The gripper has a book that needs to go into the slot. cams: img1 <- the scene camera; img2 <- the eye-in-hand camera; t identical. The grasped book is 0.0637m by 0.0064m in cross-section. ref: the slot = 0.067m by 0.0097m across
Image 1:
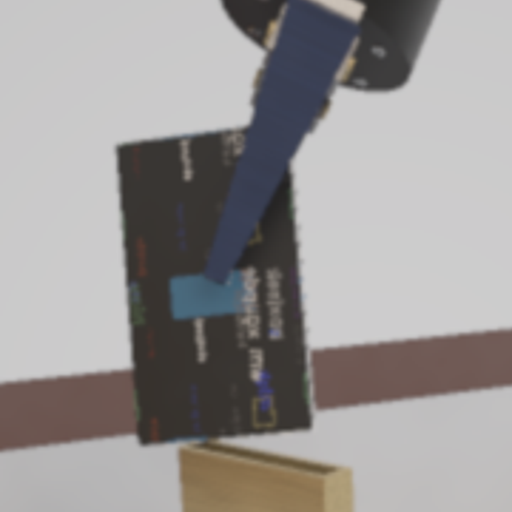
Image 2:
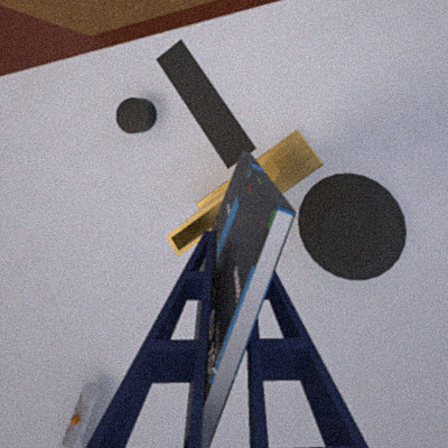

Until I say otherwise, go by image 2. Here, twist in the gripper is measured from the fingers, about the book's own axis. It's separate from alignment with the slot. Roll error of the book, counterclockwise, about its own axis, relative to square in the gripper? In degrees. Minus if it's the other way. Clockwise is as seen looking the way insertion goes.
-20

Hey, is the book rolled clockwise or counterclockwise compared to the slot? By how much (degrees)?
Counterclockwise, 32°

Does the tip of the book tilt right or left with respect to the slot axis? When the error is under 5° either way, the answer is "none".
Left

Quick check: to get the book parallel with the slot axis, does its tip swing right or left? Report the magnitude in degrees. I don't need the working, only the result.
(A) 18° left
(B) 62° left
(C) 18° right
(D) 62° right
C

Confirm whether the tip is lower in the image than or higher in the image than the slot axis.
Higher

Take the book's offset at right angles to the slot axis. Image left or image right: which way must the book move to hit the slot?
Image left

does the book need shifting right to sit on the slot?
no

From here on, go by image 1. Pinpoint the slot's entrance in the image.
[261, 457]

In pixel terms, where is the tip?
[226, 438]

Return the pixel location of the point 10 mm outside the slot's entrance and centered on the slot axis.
[260, 429]

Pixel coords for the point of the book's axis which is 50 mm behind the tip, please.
[215, 299]

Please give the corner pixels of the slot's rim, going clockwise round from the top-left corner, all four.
[186, 446], [206, 440], [343, 468], [324, 475]

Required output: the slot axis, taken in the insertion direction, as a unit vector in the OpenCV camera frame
[0.03, 0.96, 0.26]

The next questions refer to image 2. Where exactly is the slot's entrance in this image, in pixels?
[214, 215]

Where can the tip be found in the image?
[227, 201]

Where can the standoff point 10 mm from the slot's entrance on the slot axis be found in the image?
[209, 220]

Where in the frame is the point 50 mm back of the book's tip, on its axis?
[231, 234]

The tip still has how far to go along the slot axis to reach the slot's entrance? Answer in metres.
0.005 m

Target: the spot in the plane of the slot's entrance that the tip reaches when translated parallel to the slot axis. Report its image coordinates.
[229, 199]

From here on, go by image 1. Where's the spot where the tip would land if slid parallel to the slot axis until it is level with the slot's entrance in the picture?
[227, 452]

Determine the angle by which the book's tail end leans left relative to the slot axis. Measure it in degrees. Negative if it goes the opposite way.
1

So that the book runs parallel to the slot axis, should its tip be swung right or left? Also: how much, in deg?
Left, 1°
